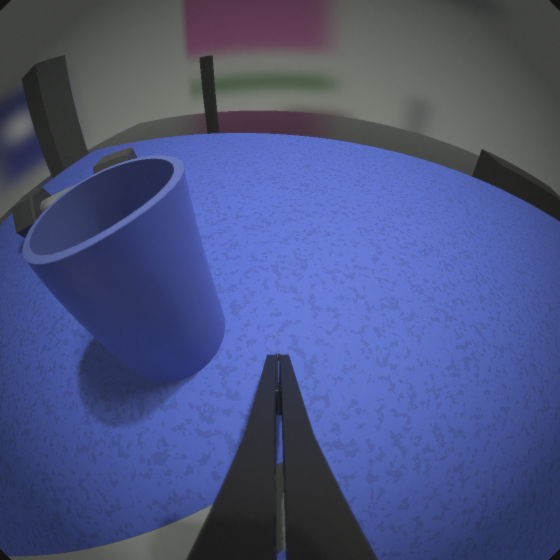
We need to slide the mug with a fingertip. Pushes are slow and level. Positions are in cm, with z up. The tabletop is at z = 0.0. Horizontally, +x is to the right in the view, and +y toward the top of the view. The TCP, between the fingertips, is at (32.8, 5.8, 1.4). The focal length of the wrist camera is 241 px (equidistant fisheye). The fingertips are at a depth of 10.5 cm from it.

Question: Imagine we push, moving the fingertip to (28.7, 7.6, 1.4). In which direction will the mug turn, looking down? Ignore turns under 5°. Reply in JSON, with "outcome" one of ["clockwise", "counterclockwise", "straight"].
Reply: {"outcome": "straight"}
